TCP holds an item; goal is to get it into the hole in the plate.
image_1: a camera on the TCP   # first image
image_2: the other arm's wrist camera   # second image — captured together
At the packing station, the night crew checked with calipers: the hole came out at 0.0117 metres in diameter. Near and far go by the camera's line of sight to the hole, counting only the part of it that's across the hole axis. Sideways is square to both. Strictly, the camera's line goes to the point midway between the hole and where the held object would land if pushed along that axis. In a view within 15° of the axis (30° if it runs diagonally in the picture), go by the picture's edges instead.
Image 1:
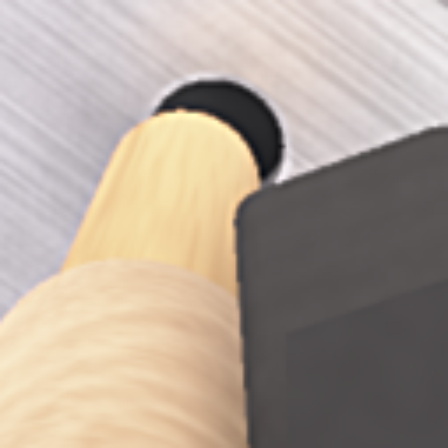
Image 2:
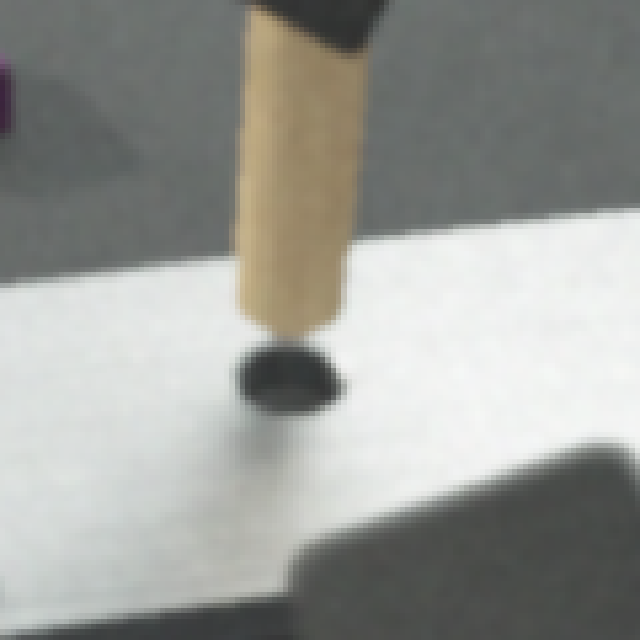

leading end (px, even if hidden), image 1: [183, 182]
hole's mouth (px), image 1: [213, 150]
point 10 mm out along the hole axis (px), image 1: [198, 184]
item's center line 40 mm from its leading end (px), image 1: [136, 388]
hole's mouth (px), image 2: [292, 375]
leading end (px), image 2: [289, 312]
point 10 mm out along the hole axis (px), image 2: [296, 302]
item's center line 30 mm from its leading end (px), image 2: [308, 53]
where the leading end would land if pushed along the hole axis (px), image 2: [285, 380]
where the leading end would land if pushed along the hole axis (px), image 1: [198, 150]

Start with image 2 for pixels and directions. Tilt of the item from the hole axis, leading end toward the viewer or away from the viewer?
toward

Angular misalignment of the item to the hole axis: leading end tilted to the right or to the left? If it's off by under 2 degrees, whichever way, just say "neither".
neither

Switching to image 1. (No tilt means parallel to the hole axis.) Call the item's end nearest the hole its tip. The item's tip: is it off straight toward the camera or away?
Away, by 4°.

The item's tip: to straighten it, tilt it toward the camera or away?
Toward, by 4°.
